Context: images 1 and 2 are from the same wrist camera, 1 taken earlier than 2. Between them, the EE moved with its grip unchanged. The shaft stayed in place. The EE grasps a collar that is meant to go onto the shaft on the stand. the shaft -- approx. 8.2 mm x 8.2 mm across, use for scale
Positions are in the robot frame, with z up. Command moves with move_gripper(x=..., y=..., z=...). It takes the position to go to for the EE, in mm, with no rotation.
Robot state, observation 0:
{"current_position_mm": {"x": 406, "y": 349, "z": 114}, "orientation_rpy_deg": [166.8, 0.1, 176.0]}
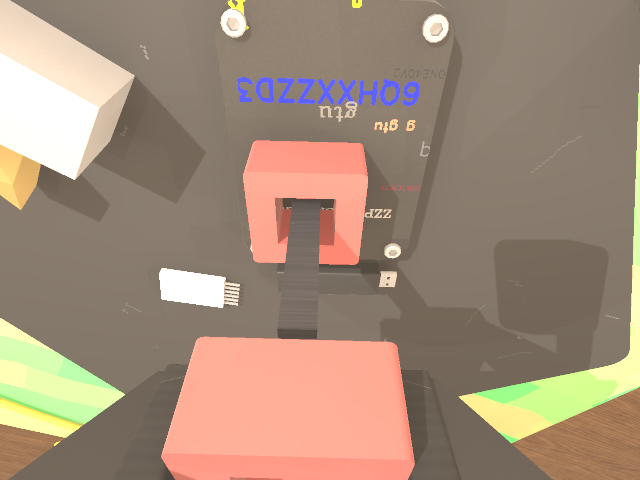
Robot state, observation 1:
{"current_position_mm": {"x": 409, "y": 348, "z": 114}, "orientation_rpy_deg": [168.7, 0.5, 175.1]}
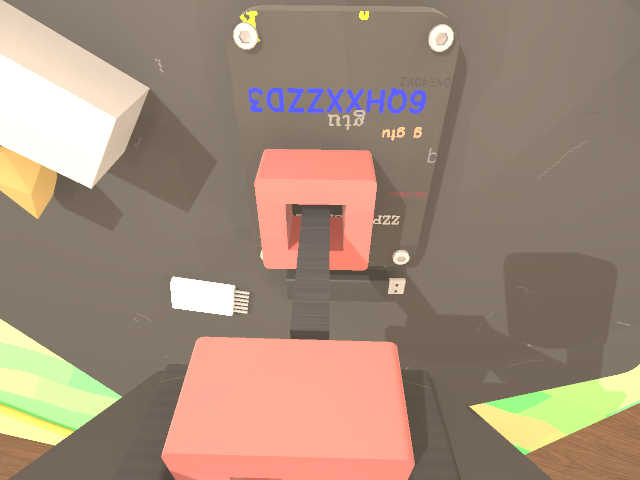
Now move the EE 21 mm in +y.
move_gripper(x=409, y=369, z=114)

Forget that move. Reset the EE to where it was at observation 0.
move_gripper(x=406, y=349, z=114)
